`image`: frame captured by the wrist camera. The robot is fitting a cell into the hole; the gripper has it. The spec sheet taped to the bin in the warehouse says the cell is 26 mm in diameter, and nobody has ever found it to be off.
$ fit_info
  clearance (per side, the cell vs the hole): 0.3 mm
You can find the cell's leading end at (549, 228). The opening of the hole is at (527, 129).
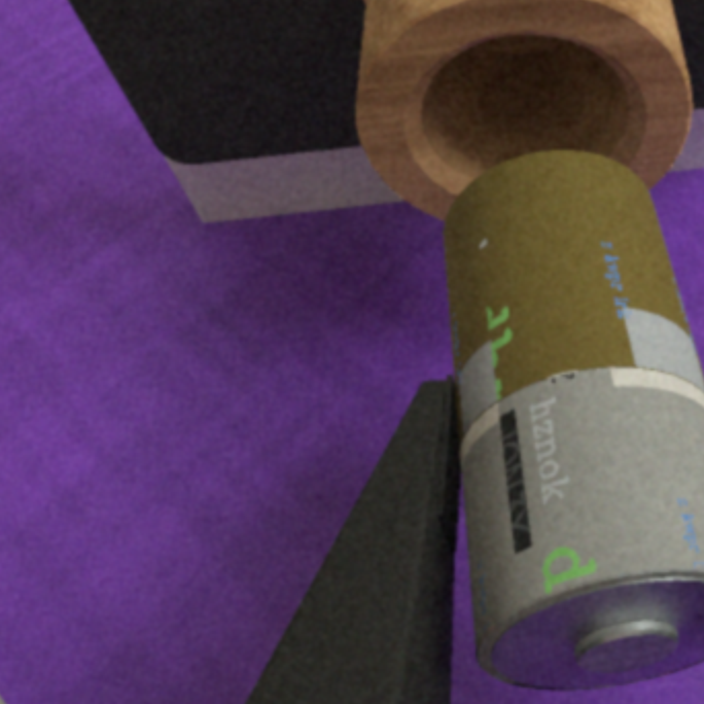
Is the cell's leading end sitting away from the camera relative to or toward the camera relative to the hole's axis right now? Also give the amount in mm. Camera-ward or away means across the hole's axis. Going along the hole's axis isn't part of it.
Away, 5.1 mm

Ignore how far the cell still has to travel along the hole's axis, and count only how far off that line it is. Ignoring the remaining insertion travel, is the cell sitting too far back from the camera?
Yes.

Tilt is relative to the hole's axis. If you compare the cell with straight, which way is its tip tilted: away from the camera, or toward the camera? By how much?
Away from the camera, 3 degrees

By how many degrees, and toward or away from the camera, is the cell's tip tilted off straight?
3 degrees, away from the camera.

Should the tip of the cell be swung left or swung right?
It should be swung right.

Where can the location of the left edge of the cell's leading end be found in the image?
(443, 241)

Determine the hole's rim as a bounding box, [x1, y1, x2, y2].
[421, 45, 630, 199]

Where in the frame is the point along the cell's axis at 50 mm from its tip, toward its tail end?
(625, 639)

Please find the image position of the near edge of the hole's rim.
(520, 45)

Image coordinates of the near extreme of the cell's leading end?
(544, 148)

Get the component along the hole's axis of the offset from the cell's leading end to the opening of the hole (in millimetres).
12.3 mm

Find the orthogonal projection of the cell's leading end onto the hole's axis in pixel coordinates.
(531, 201)

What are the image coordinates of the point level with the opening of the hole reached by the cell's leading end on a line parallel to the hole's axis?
(544, 156)
